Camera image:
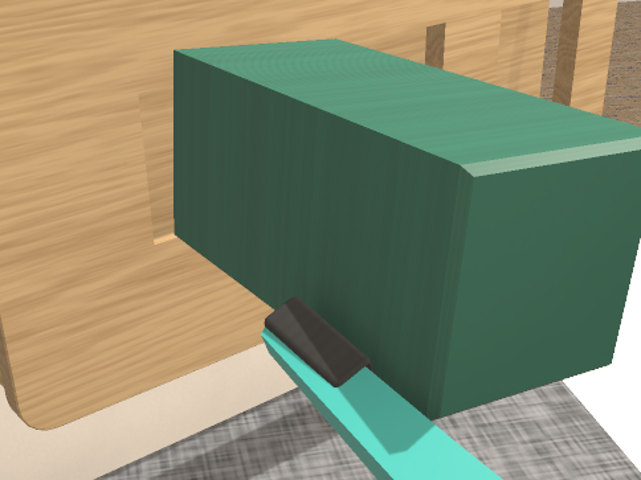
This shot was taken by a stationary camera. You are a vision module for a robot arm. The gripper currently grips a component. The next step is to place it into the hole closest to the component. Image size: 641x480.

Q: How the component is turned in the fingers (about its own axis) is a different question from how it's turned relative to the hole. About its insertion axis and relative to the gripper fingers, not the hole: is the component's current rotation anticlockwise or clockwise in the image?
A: clockwise
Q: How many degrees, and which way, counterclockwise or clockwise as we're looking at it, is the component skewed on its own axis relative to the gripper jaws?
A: 28 degrees clockwise
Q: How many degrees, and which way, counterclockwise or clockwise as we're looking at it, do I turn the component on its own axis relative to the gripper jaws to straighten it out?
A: 28 degrees counterclockwise
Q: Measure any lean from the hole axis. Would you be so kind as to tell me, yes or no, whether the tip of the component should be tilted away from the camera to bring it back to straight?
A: No
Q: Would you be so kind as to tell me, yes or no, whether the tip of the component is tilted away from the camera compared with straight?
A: Yes
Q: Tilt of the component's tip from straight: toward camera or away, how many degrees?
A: Away, 5°
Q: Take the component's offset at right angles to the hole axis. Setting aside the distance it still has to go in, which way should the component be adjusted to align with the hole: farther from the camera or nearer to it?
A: Farther
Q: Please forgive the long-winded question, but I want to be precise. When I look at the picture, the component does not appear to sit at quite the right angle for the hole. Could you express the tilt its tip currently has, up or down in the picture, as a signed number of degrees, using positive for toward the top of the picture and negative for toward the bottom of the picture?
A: +3°
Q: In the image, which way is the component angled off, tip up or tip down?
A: Tip up
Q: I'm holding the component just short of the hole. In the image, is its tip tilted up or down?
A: Up
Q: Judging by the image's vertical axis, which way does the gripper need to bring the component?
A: Down
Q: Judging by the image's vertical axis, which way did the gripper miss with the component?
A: Up
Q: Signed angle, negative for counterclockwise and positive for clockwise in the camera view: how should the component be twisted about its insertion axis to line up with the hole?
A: -6°
